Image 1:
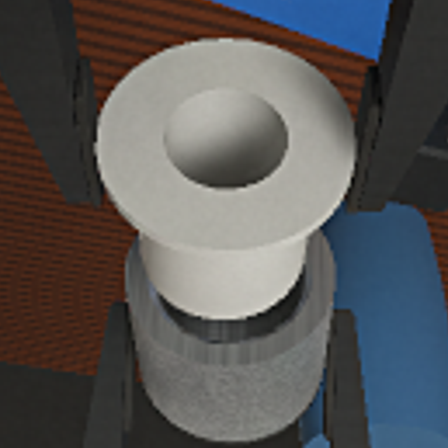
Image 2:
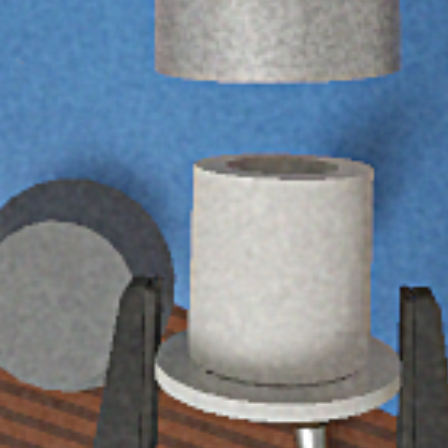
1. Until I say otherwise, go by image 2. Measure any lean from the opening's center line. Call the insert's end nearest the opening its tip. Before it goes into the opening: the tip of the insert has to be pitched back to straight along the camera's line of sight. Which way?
Toward the lens
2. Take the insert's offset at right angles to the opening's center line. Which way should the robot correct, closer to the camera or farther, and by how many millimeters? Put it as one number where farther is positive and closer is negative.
+4 mm
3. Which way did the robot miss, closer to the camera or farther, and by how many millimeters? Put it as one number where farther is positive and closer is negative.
-4 mm
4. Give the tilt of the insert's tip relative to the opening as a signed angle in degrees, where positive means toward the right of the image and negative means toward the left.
+2°
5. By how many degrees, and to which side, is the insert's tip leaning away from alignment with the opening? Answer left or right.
2 degrees, right
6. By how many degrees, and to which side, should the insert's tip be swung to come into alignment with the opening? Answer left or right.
2 degrees, left
